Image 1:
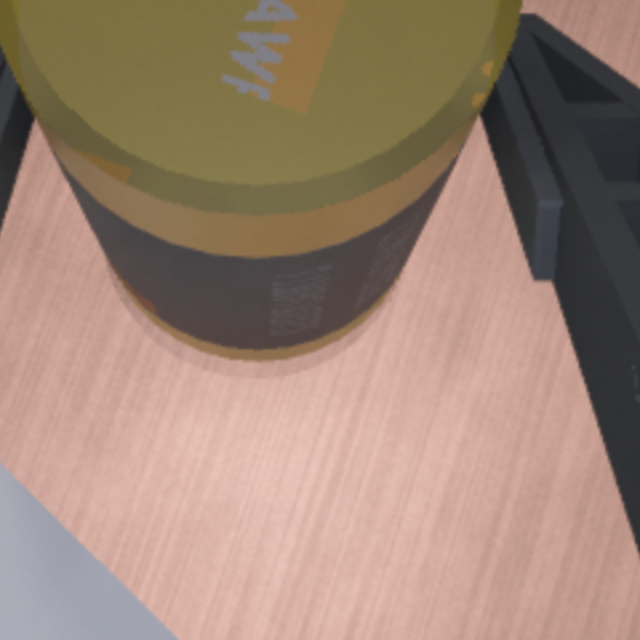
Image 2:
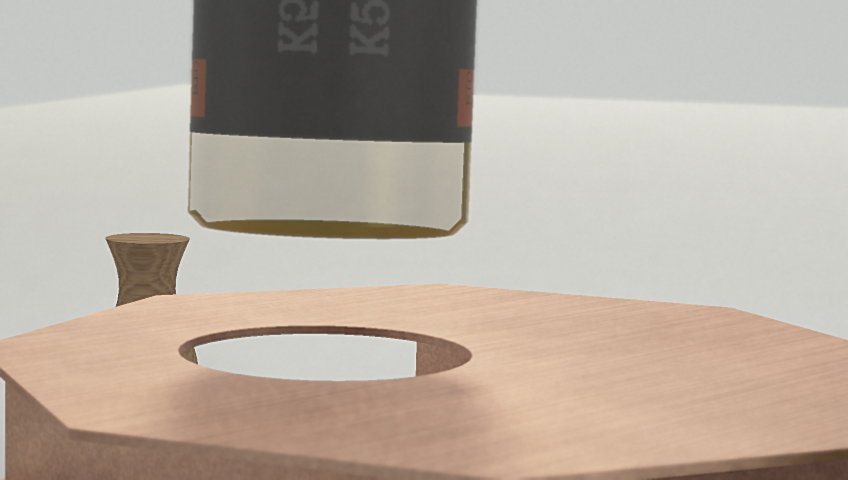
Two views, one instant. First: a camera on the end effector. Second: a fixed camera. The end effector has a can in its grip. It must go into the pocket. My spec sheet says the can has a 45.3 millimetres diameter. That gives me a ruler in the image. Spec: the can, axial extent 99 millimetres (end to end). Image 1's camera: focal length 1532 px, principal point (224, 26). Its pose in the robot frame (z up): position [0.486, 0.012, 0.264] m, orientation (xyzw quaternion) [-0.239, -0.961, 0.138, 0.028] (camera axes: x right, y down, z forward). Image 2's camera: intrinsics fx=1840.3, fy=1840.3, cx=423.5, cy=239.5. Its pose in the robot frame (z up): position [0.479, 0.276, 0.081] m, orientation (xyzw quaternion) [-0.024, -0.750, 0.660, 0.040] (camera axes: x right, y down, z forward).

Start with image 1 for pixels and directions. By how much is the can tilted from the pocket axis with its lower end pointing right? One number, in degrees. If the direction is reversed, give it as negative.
0.6
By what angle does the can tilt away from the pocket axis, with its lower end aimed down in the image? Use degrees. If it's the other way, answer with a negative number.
3.0
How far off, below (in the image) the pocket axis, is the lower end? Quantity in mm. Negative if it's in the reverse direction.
0.5
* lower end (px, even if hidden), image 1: (257, 203)
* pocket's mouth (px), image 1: (254, 222)
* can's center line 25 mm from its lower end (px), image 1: (257, 160)
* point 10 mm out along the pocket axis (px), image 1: (255, 211)
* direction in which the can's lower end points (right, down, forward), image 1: [0.02, 0.33, 0.94]
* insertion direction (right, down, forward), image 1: [0.01, 0.28, 0.96]
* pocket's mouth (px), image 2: (325, 350)
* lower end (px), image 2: (328, 228)
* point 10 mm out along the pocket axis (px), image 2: (327, 290)
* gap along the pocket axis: 20.2 mm
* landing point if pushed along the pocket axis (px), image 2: (325, 351)
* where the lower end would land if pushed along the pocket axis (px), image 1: (256, 225)
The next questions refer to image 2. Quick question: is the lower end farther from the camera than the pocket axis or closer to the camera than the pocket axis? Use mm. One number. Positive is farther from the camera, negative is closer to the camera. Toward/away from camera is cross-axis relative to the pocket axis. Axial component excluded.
-0.6
